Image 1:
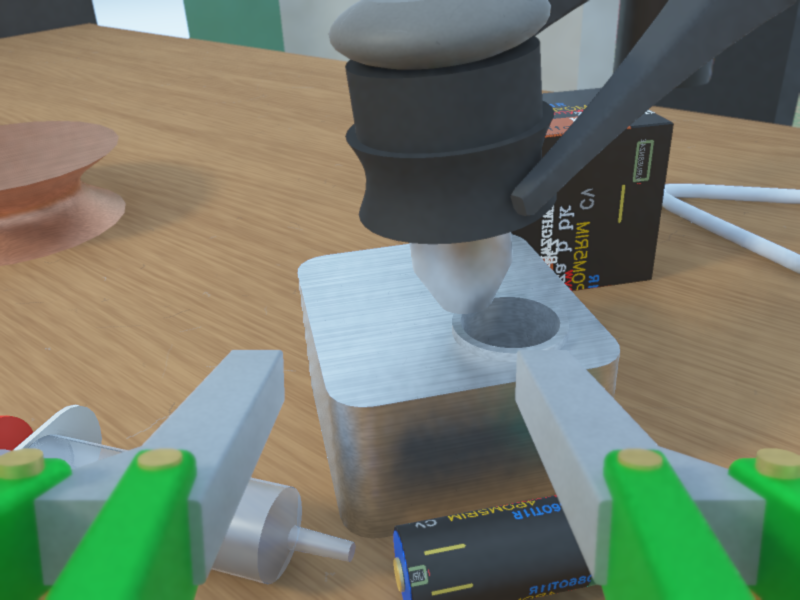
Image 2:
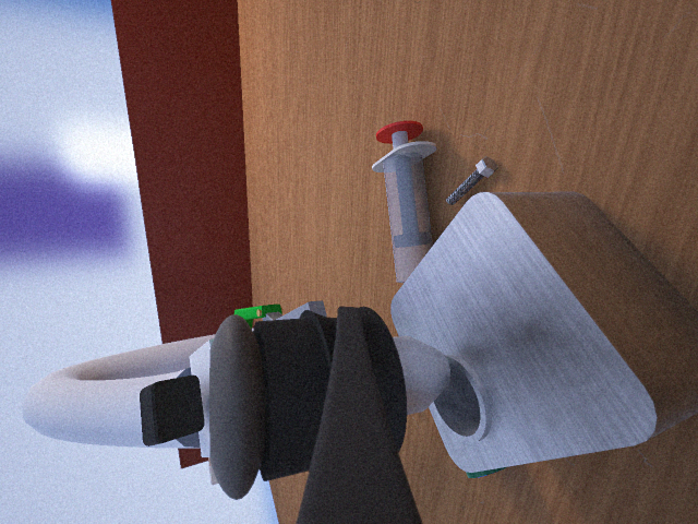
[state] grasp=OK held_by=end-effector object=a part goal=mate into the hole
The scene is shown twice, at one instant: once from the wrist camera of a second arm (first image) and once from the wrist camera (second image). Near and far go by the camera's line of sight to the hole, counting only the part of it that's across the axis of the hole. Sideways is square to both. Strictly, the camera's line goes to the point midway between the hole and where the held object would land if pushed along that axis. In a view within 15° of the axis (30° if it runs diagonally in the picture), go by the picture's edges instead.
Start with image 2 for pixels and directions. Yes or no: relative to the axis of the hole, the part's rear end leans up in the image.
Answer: yes
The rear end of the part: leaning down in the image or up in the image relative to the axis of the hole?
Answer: up
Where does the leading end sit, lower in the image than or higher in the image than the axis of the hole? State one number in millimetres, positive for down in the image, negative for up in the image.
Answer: -10.8
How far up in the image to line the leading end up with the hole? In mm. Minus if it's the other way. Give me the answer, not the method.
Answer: -10.8
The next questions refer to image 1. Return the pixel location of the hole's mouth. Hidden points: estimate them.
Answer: (510, 321)
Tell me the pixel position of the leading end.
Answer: (466, 300)
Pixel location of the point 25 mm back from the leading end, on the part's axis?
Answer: (457, 211)
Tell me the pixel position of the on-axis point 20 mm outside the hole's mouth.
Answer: (512, 251)
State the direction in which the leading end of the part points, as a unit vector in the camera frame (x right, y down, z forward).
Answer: [0.13, 0.86, 0.49]
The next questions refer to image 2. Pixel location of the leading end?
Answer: (437, 368)
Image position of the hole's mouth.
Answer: (452, 398)
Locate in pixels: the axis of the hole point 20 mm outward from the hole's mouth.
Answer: (406, 412)
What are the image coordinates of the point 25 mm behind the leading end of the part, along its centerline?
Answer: (375, 378)
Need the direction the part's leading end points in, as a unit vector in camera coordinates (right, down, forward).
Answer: [0.93, -0.01, 0.36]
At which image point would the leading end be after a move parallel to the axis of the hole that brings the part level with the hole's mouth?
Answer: (448, 365)
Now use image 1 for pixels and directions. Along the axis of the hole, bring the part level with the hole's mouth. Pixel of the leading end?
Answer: (466, 316)
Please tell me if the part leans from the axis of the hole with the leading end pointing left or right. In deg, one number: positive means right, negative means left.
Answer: 5
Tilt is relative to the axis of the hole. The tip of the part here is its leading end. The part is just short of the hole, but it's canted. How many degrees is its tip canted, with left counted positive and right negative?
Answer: -5°
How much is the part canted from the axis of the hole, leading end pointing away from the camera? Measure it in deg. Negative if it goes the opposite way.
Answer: 1
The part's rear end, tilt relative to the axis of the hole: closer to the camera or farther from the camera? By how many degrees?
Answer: 1° closer
